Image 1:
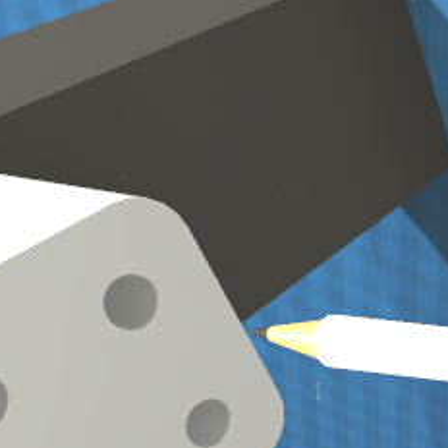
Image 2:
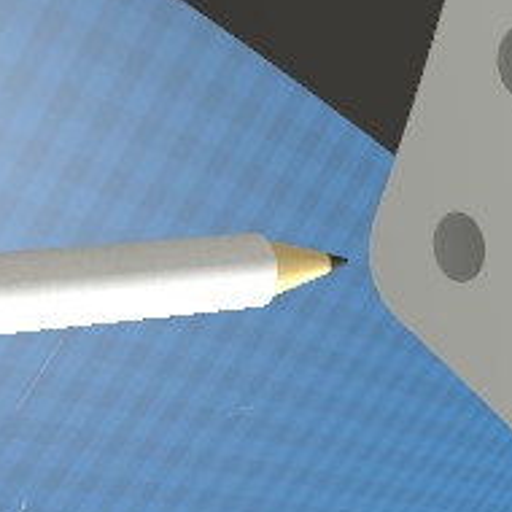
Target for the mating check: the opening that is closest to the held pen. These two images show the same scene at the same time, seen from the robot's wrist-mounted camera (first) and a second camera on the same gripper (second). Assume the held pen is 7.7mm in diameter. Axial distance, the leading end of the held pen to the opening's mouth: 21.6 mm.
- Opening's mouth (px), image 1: [132, 302]
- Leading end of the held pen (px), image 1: [252, 331]
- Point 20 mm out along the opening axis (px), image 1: [241, 323]
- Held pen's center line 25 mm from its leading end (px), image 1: [409, 349]
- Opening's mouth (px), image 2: [458, 246]
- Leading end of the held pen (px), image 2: [345, 261]
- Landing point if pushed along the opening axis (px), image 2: [462, 239]
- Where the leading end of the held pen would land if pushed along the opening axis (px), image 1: [135, 309]
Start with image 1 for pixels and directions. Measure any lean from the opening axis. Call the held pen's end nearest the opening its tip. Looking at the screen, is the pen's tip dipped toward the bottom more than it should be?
Yes
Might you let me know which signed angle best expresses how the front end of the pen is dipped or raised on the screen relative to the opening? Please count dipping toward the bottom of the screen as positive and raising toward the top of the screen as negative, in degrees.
+3.9°
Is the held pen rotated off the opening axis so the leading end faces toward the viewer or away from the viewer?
Toward
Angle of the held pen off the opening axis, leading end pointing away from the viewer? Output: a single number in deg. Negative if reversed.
-4.2
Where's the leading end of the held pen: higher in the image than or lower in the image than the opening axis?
Lower
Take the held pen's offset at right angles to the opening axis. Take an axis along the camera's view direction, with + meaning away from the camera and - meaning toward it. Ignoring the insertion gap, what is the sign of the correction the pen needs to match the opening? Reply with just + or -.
-
